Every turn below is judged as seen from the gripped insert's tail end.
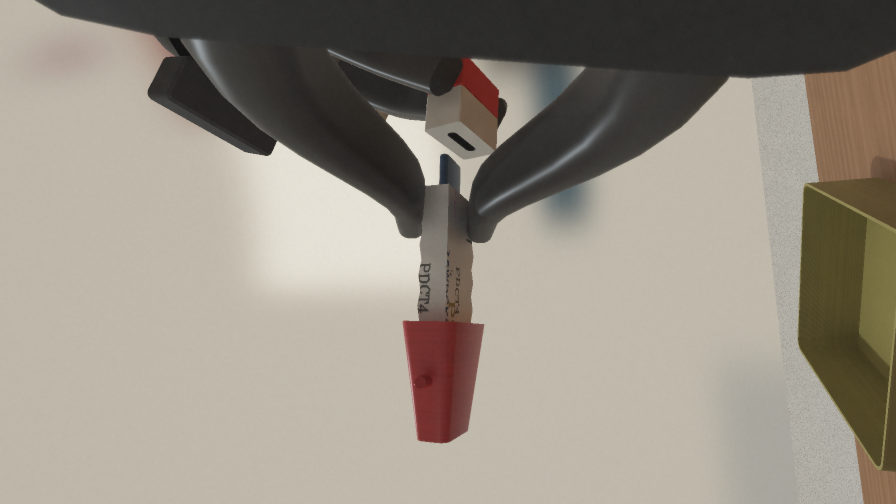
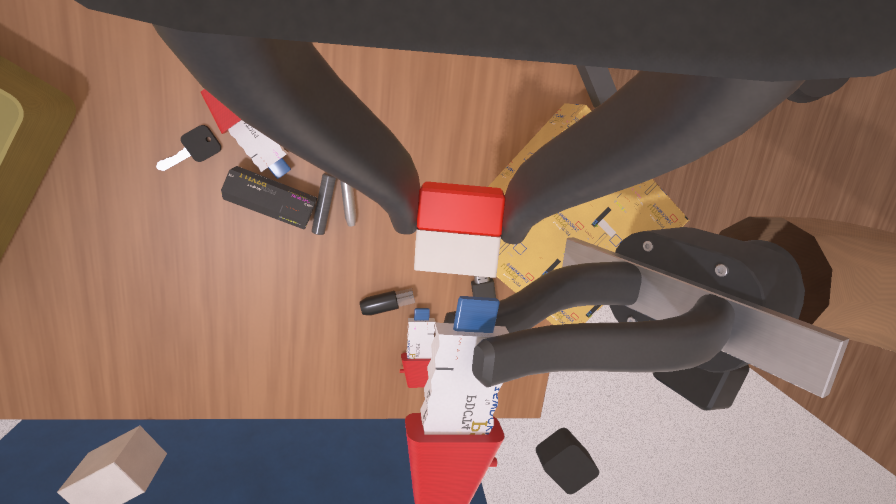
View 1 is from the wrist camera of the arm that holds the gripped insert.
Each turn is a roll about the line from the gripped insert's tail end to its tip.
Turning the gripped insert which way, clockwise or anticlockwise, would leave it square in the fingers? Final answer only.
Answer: clockwise
